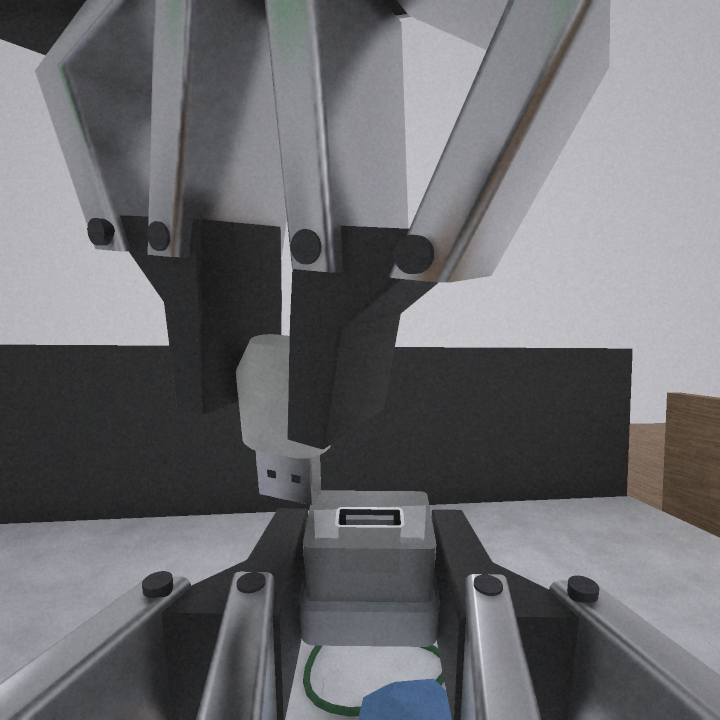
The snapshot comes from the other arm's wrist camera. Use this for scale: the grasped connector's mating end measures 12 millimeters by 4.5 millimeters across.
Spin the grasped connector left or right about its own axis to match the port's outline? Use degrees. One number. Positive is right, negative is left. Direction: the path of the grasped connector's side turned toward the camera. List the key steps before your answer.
Across its tip, its midline runs from [264, 488] to [317, 499]
Matched to the port, that would run from [261, 493] to [319, 494]
So it's rolled about 17° left
Final answer: 17
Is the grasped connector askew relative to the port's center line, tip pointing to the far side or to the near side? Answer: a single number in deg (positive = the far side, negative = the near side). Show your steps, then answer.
If it were straight, the grasped connector would be seen about 54° from end-on
It's seen about 54° from end-on
Its back end leans 54 - 54 = 0°
Final answer: 0
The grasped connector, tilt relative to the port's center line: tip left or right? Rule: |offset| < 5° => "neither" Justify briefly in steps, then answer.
Tip at [290, 493]
30 mm back along its center line: [281, 355]
If it were straight, that would be at [280, 355]
The difference has a component of 1.1 px right
At about 5.6 px/mm, that's 1.1 / 5.6 = 0.2 mm
Its back end leans asin(0.2 / 30) = 0° that way
Final answer: neither
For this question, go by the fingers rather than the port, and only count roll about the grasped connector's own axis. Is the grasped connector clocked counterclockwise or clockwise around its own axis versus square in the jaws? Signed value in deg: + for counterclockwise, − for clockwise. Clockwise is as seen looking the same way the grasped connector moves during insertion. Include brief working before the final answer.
Across its tip, its midline runs from [264, 488] to [317, 499]
Square in the fingers, that would run from [266, 485] to [315, 502]
So it's rolled about 9° counterclockwise
Final answer: 9
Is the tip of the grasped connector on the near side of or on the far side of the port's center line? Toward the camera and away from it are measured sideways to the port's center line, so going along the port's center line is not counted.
Far side
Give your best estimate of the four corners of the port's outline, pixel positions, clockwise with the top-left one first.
[339, 509], [399, 509], [401, 525], [338, 525]
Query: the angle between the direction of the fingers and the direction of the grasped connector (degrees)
7
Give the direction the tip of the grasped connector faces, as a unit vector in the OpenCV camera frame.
[-0.01, 0.93, 0.36]
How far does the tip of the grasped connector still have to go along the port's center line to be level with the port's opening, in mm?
2.8 mm
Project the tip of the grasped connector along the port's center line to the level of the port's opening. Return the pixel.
[291, 505]
